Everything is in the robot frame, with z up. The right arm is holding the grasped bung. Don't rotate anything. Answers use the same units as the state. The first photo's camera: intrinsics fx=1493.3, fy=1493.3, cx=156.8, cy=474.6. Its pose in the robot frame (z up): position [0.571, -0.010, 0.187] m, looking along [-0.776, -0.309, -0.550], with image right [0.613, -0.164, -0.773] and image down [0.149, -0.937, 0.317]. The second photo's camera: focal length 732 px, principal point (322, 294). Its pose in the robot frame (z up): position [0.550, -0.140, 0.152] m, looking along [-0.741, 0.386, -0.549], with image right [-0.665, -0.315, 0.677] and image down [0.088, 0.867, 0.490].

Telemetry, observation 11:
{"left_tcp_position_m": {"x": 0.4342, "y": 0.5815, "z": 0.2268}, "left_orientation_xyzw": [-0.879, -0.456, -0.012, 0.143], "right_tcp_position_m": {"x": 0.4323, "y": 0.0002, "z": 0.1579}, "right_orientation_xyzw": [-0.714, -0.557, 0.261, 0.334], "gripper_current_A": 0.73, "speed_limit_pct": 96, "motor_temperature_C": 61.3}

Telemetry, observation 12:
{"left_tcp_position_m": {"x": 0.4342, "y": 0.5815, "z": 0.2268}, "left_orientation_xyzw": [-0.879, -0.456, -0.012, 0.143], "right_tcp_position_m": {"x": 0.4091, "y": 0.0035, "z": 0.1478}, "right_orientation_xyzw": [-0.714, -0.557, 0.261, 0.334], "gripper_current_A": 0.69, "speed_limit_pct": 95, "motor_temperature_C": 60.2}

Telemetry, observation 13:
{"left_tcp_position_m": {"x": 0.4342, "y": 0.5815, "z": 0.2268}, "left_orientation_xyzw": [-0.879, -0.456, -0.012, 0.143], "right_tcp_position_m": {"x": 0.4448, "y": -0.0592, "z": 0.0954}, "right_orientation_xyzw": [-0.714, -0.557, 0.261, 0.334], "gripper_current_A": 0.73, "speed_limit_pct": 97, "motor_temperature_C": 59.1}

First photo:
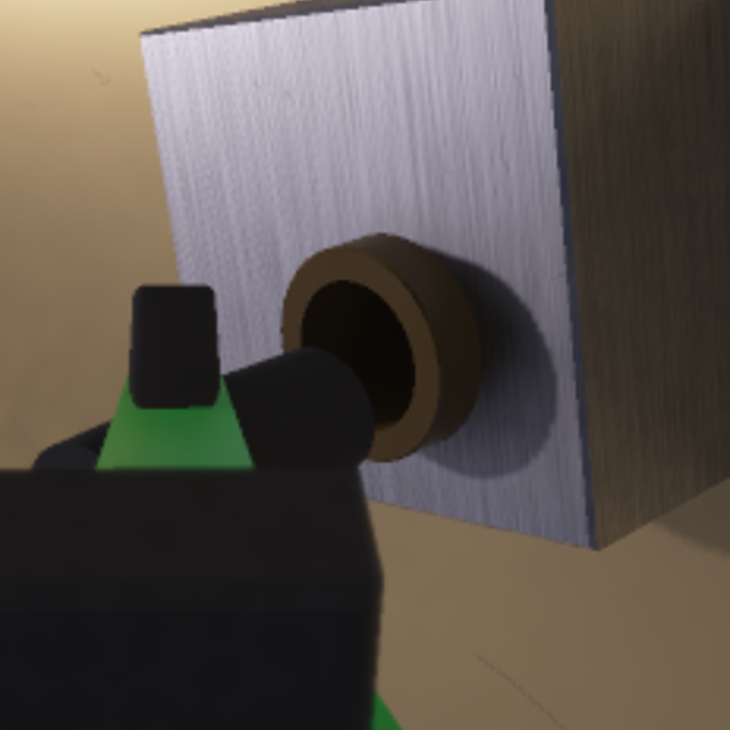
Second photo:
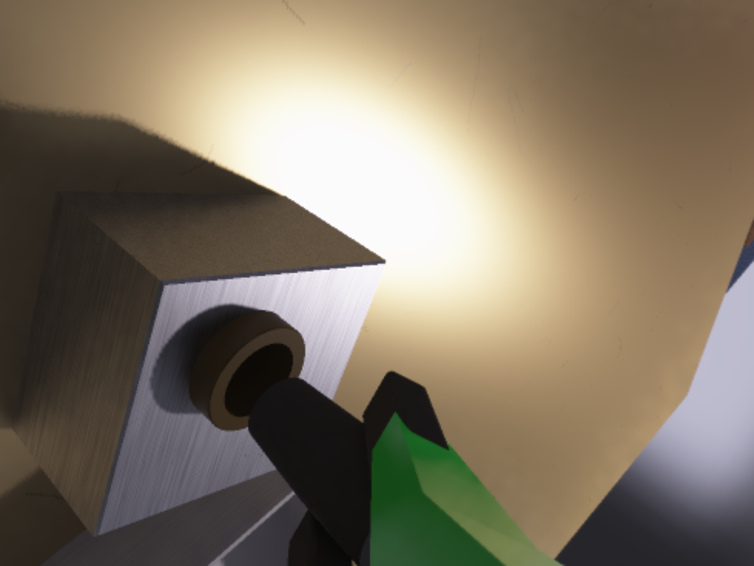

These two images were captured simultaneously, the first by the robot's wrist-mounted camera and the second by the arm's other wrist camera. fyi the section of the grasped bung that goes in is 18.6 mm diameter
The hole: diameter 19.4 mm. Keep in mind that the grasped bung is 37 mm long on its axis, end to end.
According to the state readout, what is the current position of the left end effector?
{"x": 0.4342, "y": 0.5815, "z": 0.2268}

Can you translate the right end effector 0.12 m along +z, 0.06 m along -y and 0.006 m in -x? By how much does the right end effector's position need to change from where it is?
{"x": -0.0060, "y": -0.0600, "z": 0.1200}
